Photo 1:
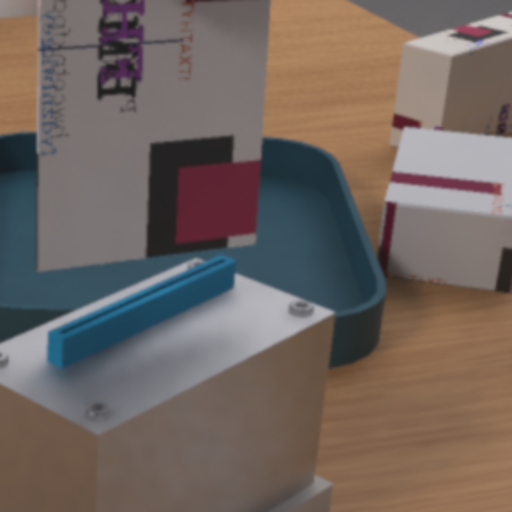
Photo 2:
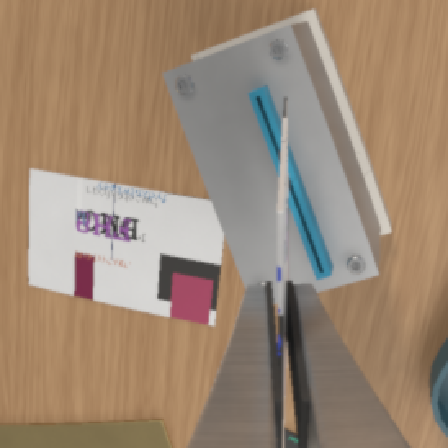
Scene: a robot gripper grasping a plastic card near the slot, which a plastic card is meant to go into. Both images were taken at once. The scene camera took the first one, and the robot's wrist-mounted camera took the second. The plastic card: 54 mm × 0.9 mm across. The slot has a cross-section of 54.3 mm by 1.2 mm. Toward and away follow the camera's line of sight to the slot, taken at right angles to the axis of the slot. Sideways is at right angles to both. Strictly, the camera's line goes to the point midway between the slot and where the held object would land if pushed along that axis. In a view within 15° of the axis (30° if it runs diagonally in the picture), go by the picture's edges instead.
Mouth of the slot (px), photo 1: (146,294)
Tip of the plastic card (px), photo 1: (148,257)
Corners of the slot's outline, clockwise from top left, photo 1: (62,330), (219,260), (223,261), (66,332)
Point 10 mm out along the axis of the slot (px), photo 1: (148,253)
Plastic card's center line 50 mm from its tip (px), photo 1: (157,24)
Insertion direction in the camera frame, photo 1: [0.01, 0.88, 0.47]
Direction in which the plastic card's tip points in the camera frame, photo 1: [0.01, 0.94, 0.34]
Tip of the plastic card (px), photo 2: (286,195)
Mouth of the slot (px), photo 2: (290,187)
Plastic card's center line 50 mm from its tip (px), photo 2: (284,276)
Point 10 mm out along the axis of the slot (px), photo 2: (286,196)
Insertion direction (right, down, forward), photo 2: [0.21, -0.18, 0.96]
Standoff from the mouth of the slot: 9 mm
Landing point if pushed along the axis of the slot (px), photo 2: (291,187)
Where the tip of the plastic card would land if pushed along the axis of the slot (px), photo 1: (146,294)

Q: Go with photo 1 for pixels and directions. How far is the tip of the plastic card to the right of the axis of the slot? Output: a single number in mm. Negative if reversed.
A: 0

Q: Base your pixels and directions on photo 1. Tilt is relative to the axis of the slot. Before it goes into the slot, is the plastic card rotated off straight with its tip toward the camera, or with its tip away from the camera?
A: It's rotated with its tip toward the camera.

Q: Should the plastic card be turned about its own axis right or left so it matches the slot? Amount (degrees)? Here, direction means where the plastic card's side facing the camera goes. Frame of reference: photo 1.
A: Right, 20 degrees

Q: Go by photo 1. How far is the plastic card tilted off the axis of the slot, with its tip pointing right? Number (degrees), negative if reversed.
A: 1

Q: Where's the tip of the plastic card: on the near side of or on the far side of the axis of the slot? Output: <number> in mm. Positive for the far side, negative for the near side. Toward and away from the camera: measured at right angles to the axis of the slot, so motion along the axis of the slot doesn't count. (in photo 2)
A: 0

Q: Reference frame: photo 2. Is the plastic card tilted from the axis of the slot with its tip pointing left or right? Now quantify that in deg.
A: Left, 8 degrees

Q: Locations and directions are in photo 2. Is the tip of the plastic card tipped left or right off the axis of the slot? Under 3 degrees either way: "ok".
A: Left
